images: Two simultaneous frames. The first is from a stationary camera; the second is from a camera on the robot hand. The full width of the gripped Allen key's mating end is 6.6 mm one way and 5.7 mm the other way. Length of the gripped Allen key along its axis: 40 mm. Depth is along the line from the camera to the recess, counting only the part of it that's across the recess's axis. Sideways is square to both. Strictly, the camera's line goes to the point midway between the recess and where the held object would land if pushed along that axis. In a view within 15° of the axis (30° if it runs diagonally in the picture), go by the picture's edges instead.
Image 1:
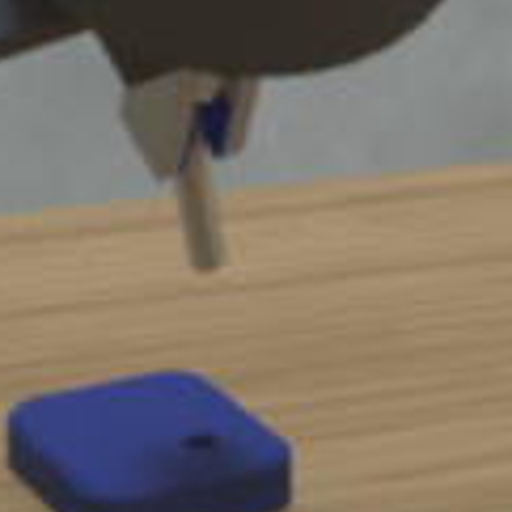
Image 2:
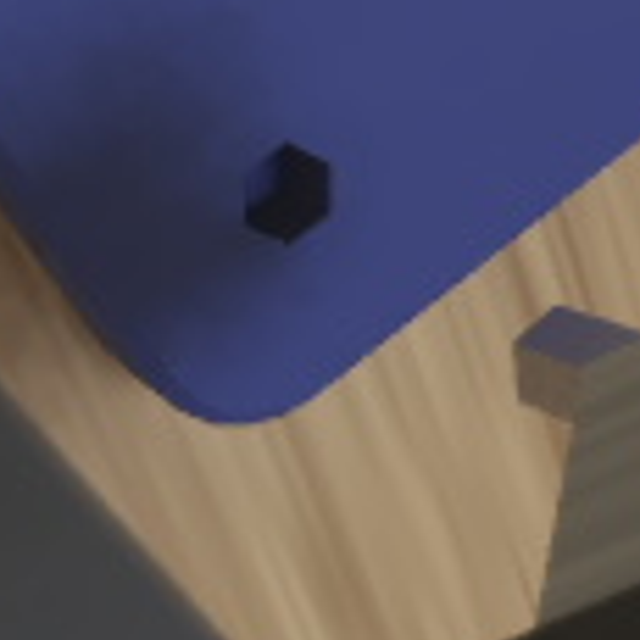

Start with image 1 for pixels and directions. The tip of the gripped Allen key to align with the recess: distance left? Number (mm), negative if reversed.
2.0
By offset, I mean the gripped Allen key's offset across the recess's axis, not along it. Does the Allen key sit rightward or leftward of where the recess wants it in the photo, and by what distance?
Rightward, 2.0 mm
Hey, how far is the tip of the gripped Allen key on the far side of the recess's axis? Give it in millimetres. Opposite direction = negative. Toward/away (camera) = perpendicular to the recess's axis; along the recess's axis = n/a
1.0
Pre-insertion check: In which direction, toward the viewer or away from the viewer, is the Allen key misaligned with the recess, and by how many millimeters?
Away from the viewer, 1.0 mm
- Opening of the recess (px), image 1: (199, 441)
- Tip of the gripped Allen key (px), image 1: (209, 266)
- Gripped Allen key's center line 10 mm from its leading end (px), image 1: (198, 213)
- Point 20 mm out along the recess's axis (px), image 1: (198, 331)
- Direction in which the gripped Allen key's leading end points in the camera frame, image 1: [0.15, 0.96, 0.23]
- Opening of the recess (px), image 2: (287, 194)
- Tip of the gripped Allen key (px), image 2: (558, 361)
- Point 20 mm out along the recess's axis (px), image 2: (437, 276)
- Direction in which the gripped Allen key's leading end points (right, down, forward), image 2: [-0.55, -0.14, 0.82]
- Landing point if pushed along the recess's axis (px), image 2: (305, 219)
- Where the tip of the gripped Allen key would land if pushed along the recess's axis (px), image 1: (211, 438)
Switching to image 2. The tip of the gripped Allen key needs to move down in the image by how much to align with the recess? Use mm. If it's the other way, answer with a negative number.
-0.9
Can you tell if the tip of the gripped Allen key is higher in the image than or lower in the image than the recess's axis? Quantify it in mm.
0.9 mm lower
